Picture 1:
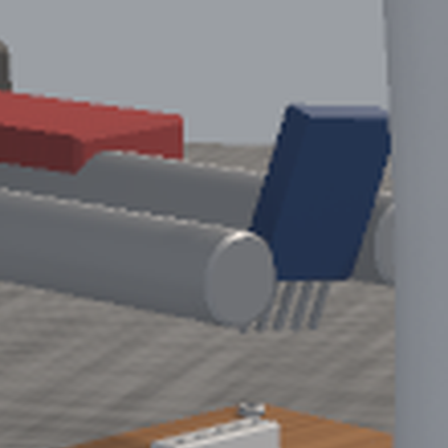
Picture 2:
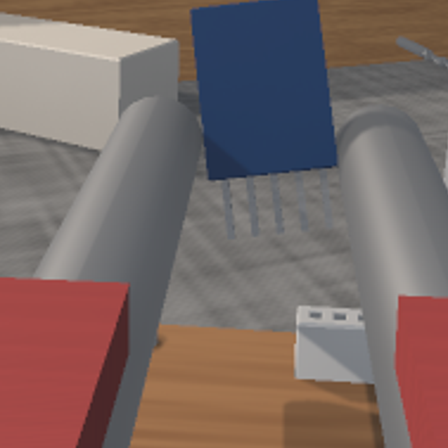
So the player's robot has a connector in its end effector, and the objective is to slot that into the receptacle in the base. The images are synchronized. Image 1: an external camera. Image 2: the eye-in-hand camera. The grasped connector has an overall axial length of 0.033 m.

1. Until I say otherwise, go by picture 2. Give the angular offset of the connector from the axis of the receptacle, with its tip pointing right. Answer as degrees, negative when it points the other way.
+10
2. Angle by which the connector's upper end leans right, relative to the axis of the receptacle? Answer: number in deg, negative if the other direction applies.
-10
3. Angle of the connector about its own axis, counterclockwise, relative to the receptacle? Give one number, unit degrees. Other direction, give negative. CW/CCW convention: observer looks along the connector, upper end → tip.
+2
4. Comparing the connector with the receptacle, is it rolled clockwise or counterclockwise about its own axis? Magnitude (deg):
Counterclockwise, 2°
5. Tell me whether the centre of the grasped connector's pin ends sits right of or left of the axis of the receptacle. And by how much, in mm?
Left, 12.5 mm
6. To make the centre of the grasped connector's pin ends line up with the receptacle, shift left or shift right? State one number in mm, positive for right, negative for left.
+12.5
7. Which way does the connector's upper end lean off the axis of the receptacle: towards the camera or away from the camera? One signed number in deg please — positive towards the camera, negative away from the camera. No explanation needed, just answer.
-16
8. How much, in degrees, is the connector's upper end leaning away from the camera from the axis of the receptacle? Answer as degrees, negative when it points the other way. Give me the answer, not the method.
+16
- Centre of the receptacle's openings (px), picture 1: (214, 431)
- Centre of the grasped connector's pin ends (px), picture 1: (277, 330)
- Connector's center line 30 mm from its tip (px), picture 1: (338, 131)
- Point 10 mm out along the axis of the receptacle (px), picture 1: (212, 361)
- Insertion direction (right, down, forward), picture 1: [0.04, 0.99, 0.14]
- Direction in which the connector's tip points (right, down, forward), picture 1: [-0.26, 0.93, 0.26]
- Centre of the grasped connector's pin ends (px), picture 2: (280, 233)
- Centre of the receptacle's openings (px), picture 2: (365, 317)
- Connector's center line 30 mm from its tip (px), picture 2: (256, 23)
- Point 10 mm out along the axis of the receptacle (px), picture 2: (368, 251)
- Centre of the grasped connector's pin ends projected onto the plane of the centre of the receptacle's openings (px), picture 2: (277, 313)
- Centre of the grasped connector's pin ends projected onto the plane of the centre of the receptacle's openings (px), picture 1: (279, 414)
